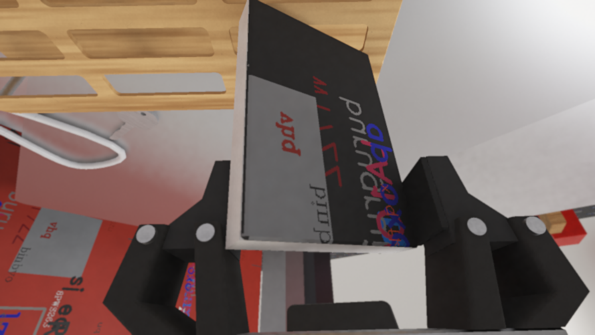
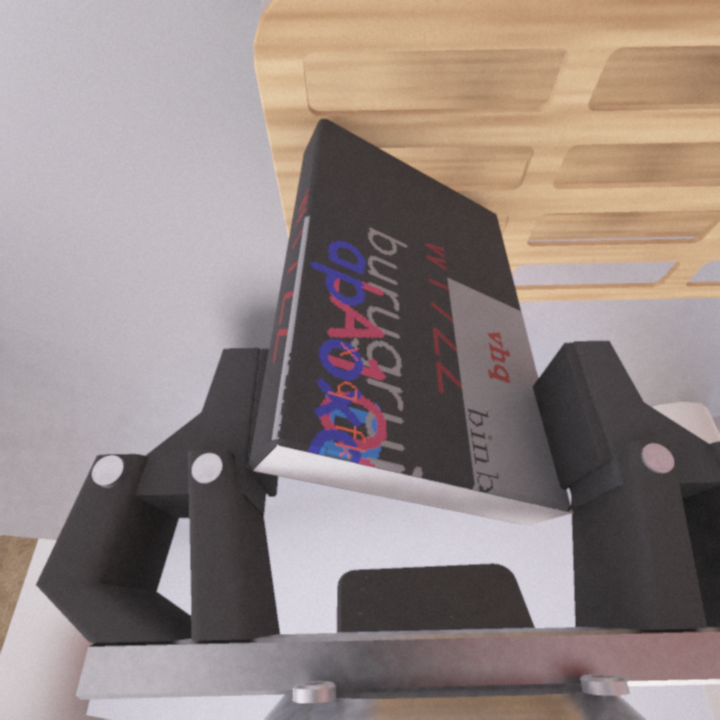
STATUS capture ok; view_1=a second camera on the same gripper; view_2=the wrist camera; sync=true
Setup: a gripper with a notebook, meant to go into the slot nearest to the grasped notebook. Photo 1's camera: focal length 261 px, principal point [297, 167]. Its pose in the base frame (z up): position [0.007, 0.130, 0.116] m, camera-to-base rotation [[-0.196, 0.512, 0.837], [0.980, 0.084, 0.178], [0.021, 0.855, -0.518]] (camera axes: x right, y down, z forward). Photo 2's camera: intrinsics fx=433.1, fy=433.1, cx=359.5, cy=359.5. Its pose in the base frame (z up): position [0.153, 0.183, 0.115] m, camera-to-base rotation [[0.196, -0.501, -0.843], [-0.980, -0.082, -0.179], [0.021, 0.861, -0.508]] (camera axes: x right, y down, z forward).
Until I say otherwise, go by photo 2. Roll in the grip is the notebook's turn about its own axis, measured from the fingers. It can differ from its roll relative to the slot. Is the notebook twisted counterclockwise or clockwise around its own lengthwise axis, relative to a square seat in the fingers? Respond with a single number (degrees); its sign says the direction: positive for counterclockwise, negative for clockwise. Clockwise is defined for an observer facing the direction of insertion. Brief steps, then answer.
Across its leading end, its midline runs from [312, 136] to [484, 229]
Square in the fingers, that would run from [304, 186] to [509, 187]
So it's rolled about 29° clockwise
Answer: -29

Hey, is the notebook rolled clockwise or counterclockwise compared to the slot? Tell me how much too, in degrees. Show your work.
Across its leading end, its midline runs from [312, 136] to [484, 229]
Matched to the slot, that would run from [304, 186] to [509, 187]
So it's rolled about 29° clockwise
Answer: clockwise, 29 degrees

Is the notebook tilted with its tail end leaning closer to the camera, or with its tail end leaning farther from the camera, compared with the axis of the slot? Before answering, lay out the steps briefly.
If it were straight, the notebook would be seen about 38° from end-on
It's seen about 34° from end-on
Its tail end leans 38 - 34 = 4° closer to the camera, so its leading end points farther from the camera
Answer: closer

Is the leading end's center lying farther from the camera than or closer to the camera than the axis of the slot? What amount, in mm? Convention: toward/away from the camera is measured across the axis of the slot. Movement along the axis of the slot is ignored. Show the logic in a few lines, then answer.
Photo 2: leading end at [406, 187], slot at [421, 170]
Photo 1: leading end at [309, 40], slot at [298, 40]
Let g be the gap along the axis, d the offset away from photo 2's camera, and s the offset to the right in photo 2
s ≈ -5.1 mm
In photo 2 it looks 3.4 mm out along the axis: 0.6 g + 0.8 d + 0.02 s = 3.4
In photo 1 it looks 0.1 mm out along the axis: 0.54 g - 0.83 d + 0.15 s = 0.1
Solving: g = 3.9 mm, d = 1.5 mm
Answer: farther, 1.5 mm

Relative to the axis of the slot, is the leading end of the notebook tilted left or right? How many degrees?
right, 1 degree

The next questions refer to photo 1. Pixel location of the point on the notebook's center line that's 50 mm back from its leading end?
[320, 133]

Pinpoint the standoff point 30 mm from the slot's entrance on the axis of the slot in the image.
[300, 85]

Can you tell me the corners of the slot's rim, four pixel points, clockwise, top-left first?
[227, 26], [369, 23], [362, 53], [234, 56]

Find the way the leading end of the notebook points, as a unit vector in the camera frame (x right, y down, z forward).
[-0.06, -0.89, 0.45]

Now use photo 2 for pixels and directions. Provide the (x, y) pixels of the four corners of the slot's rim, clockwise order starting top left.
[312, 149], [536, 145], [520, 190], [317, 193]

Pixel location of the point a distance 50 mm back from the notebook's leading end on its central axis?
[414, 317]

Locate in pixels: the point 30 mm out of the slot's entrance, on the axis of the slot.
[432, 245]

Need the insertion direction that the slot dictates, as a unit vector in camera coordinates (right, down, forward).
[-0.02, -0.86, 0.51]

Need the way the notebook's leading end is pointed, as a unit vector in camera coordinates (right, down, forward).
[0.02, -0.82, 0.57]

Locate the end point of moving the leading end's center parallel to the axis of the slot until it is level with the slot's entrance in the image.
[405, 178]

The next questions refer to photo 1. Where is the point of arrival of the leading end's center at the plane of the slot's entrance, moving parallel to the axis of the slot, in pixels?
[308, 35]
